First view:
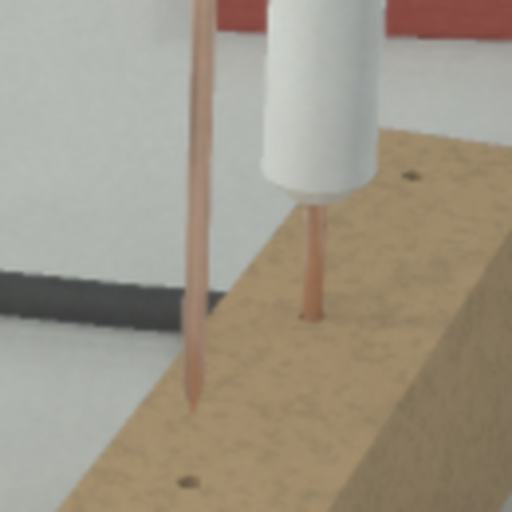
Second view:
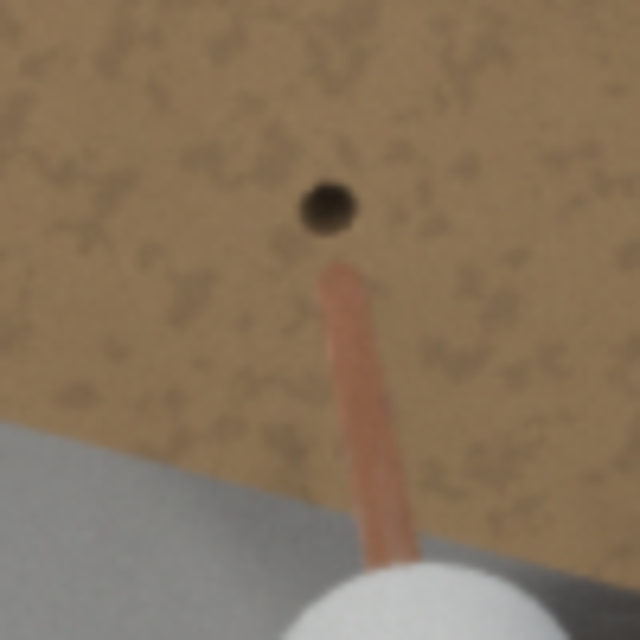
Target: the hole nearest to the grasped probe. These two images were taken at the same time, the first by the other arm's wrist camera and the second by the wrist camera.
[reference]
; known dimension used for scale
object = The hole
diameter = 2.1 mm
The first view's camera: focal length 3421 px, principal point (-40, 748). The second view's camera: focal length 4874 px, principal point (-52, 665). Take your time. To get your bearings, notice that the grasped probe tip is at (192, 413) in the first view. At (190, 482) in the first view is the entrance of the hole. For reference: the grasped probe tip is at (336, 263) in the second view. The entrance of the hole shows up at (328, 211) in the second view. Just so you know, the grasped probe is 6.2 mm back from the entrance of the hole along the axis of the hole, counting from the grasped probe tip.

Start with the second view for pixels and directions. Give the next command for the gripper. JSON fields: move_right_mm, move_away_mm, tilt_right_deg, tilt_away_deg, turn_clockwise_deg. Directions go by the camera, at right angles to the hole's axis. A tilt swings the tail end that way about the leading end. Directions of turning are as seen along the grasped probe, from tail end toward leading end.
{"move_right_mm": 0.1, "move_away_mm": 0.0, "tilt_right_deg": 0, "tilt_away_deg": 0, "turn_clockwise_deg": 0}

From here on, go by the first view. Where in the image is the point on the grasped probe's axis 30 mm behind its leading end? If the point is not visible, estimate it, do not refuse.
(202, 55)

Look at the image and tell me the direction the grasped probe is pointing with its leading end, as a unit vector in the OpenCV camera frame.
[0.01, 0.84, 0.55]

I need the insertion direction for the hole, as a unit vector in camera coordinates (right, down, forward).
[0.01, 0.83, 0.55]

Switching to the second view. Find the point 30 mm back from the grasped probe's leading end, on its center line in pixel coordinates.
(394, 570)

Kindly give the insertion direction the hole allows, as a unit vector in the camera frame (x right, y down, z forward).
[0.01, -0.40, 0.92]

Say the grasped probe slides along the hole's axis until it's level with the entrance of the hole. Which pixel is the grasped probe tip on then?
(326, 210)

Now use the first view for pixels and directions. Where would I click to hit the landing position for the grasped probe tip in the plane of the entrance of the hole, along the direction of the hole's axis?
(190, 482)
